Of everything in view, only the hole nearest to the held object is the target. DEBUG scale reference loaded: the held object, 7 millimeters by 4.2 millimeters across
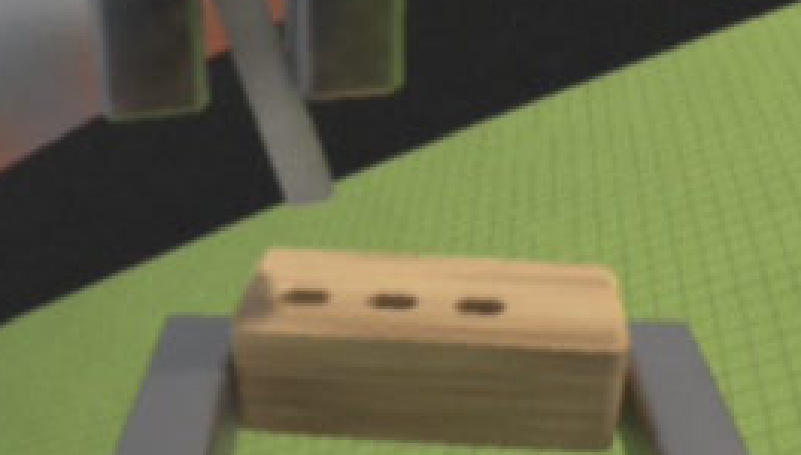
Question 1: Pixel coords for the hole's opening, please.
[304, 295]

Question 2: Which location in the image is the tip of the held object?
[312, 199]

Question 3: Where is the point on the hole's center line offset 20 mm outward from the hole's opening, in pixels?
[299, 169]

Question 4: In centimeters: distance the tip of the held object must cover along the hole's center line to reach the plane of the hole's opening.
1.6 cm

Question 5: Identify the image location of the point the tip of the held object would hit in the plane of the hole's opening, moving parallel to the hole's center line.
[315, 303]

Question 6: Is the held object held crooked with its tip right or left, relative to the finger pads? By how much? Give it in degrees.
Right, 16°

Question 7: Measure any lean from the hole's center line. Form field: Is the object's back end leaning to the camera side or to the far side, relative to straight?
The back end leans 4° to the far side.

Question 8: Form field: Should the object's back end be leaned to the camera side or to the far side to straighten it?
The back end should be leaned 4° to the camera side.

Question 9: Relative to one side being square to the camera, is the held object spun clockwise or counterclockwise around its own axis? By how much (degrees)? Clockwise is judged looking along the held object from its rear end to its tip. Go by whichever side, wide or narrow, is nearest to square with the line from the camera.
Hard to tell from this view: somewhere between 46° clockwise and 17° clockwise. A closer look or another angle would help.

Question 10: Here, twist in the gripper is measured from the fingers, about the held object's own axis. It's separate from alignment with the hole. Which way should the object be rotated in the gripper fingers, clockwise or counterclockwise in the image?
Counterclockwise

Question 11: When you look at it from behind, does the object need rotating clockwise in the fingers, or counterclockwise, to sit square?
counterclockwise

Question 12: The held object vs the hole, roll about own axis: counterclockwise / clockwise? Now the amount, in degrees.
Can't tell exactly from this view: somewhere between 27° clockwise and 1° counterclockwise. A closer look or another angle would help.

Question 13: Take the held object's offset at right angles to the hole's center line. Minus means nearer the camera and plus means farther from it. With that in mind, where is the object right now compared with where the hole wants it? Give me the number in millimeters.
-2 mm

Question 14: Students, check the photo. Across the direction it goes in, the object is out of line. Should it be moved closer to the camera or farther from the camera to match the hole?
Farther
